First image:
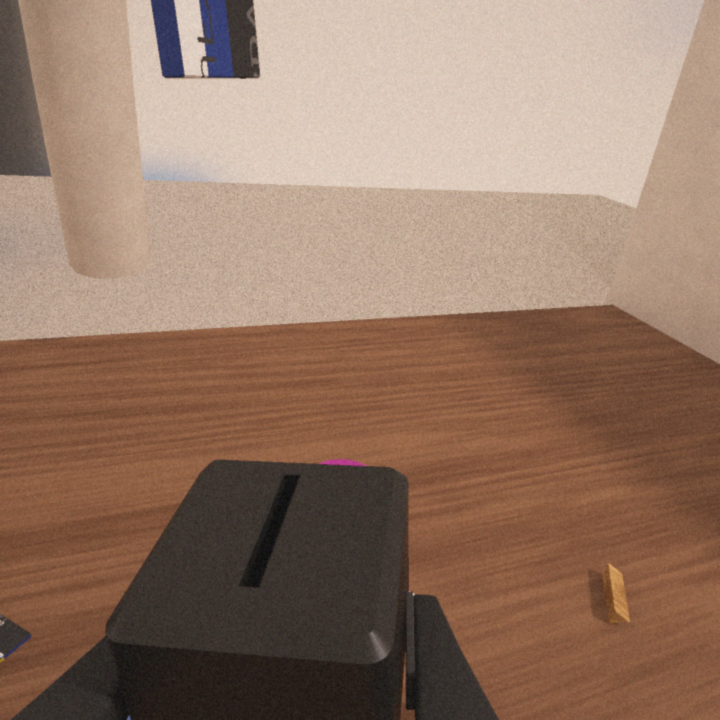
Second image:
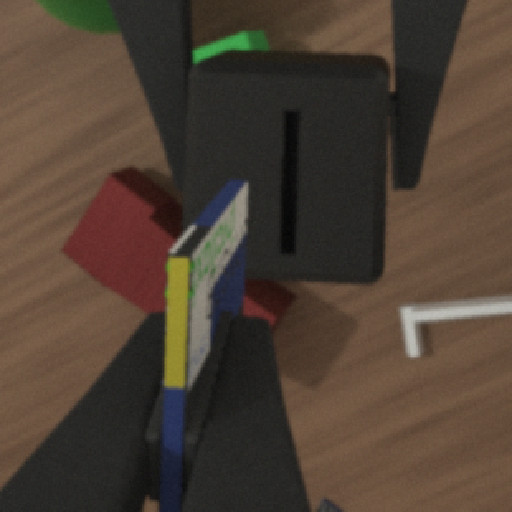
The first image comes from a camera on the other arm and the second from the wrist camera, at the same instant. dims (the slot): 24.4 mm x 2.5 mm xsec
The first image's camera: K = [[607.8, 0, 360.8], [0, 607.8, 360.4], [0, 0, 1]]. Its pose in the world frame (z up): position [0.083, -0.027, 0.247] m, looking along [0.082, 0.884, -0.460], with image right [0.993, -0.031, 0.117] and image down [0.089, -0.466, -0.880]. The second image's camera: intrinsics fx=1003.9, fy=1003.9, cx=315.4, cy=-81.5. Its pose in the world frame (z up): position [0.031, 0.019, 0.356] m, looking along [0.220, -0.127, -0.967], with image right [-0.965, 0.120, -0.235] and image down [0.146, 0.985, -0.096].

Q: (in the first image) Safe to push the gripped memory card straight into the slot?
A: Yes. It's lined up and straight, so slide it straight in.
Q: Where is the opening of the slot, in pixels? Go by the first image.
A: (272, 521)
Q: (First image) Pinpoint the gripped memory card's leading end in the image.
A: (219, 78)
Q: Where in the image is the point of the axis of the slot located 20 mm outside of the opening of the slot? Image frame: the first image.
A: (258, 400)
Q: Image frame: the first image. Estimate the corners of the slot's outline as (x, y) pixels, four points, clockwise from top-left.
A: (284, 472), (299, 473), (257, 585), (238, 583)
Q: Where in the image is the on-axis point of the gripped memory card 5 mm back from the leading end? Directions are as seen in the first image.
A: (213, 24)
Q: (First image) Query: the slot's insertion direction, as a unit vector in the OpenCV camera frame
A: [0.03, 0.91, 0.42]
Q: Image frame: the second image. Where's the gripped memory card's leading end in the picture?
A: (235, 285)
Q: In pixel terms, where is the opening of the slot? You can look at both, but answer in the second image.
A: (289, 182)
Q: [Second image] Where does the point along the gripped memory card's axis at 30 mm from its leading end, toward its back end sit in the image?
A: (179, 391)
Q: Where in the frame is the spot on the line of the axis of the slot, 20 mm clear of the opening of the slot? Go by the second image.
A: (275, 209)
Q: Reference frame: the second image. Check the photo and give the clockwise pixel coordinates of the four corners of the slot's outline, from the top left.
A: (284, 111), (299, 112), (294, 255), (280, 254)
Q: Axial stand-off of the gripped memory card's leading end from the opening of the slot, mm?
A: 59 mm
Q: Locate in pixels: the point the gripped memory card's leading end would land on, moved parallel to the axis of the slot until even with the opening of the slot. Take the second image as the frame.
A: (289, 182)
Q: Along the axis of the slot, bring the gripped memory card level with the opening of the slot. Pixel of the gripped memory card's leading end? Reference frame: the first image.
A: (272, 521)
